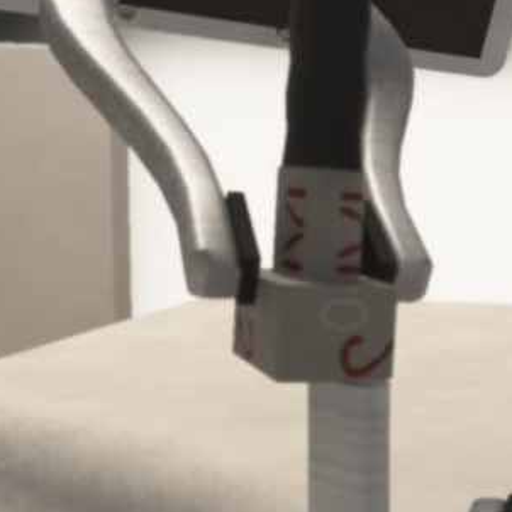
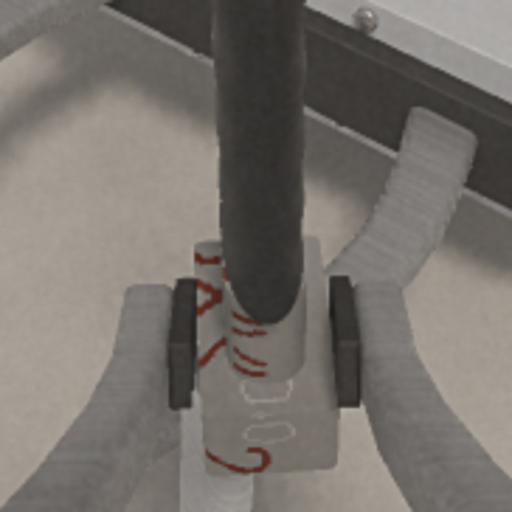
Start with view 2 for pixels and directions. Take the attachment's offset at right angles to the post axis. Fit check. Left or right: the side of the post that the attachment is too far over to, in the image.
Right

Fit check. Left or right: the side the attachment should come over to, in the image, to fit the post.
Left

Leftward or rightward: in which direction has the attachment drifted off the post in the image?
Rightward

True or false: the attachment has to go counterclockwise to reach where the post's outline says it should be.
True.

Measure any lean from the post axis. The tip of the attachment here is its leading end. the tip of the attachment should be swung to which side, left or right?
left

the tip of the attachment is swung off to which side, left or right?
right

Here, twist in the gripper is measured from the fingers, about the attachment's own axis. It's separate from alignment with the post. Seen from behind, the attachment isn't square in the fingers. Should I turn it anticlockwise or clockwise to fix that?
clockwise

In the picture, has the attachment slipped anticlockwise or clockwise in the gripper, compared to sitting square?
anticlockwise

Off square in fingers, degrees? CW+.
-3°

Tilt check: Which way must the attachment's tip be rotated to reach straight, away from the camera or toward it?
The tip must be rotated 2° toward the camera.

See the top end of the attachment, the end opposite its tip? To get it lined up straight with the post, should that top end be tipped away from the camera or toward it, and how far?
Away from the camera, 2 degrees.

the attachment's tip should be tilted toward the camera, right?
yes
